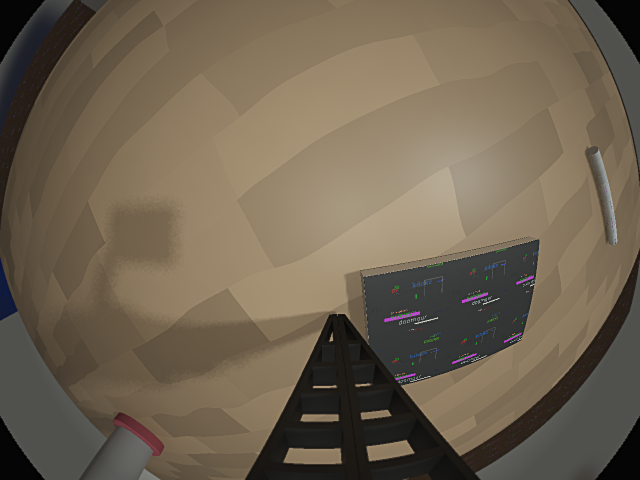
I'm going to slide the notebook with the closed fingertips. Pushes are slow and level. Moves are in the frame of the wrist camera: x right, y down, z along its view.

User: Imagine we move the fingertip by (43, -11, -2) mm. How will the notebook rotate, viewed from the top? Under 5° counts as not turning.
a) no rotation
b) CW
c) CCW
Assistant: b

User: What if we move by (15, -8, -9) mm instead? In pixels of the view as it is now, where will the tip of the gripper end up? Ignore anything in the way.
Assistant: (365, 311)
